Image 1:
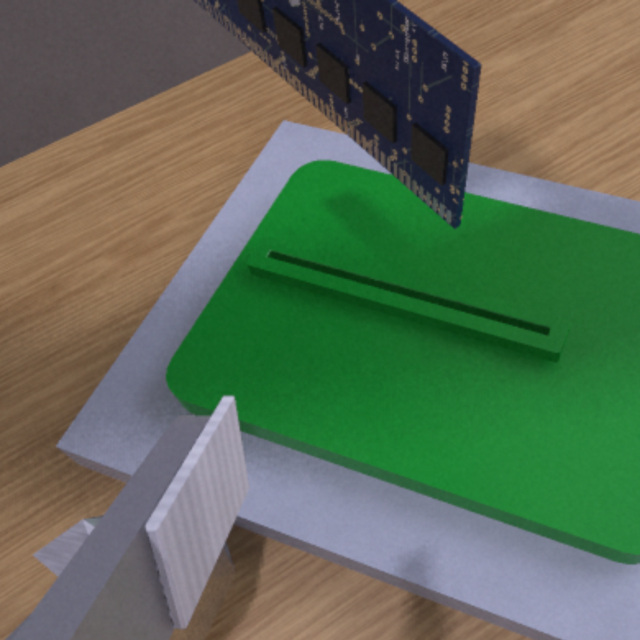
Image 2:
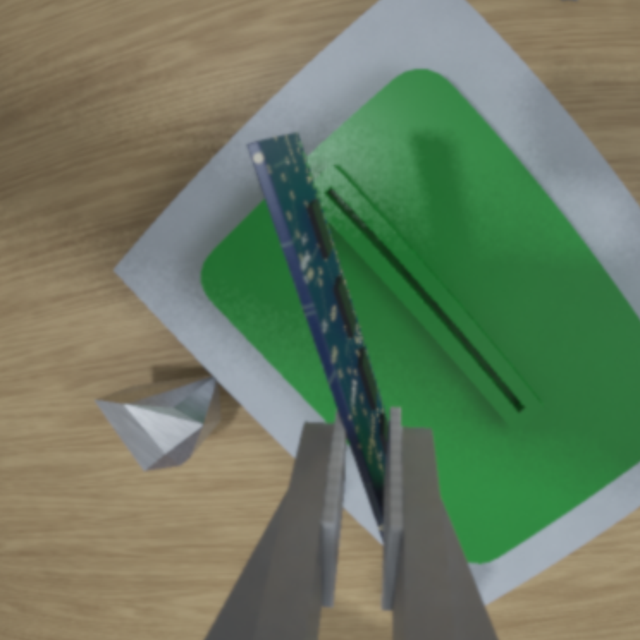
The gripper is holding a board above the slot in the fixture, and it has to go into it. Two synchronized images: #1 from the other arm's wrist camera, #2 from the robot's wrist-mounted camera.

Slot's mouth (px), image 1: (401, 290)
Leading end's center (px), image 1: (311, 100)
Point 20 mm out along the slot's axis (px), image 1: (395, 247)
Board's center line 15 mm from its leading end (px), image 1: (303, 38)
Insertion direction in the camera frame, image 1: [0.06, 0.48, 0.87]
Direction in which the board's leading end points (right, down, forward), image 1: [-0.04, 0.45, 0.89]
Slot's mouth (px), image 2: (430, 303)
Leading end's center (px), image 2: (367, 362)
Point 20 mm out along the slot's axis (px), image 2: (431, 319)
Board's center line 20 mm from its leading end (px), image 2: (364, 408)
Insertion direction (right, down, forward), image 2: [0.14, -0.37, 0.92]
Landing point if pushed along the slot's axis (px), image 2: (388, 289)
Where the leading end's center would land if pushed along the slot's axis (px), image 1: (358, 297)
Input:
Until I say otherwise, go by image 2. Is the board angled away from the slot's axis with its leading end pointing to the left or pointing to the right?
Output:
Left
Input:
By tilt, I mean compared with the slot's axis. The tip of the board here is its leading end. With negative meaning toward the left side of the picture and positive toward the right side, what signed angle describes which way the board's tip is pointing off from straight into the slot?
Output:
-4°
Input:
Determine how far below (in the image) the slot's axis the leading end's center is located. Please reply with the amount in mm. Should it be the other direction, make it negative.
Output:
-3.9
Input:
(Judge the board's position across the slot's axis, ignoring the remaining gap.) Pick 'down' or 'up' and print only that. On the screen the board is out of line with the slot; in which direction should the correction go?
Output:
down
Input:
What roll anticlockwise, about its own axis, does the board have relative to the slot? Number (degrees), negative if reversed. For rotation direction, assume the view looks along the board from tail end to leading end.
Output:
-27
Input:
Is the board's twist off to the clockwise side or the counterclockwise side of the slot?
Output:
clockwise
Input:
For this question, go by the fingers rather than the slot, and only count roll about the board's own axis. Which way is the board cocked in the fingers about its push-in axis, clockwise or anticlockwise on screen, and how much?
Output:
anticlockwise, 18°
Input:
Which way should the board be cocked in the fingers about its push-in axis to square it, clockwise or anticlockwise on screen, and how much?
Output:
clockwise, 18°
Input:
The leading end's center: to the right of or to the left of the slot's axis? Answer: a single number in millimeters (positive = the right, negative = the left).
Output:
-13.3
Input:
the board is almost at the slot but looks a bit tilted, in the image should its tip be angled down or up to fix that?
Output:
its tip should be angled down.
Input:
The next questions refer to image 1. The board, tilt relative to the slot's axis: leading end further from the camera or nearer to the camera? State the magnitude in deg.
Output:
Further, 3°
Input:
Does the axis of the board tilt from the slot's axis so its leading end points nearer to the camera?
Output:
No
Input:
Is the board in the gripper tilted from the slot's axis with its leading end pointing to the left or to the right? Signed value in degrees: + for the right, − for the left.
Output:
-5
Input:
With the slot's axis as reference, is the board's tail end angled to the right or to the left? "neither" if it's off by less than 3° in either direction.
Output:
Right
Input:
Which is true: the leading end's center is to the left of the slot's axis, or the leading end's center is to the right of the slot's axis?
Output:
Left
